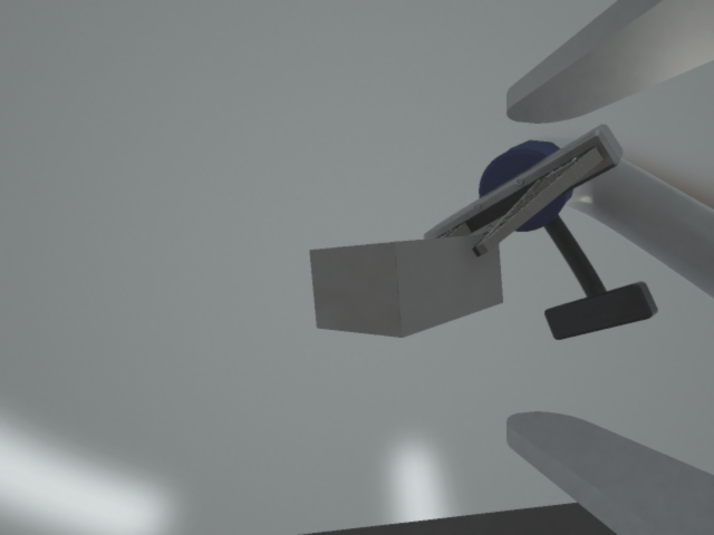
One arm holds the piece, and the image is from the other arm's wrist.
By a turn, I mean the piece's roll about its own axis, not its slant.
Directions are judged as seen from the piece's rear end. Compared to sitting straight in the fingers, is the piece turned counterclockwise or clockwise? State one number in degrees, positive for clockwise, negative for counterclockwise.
-22
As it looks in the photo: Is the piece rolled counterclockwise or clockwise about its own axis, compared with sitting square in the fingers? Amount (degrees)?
22° clockwise
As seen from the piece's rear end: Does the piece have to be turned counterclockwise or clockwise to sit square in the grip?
Clockwise
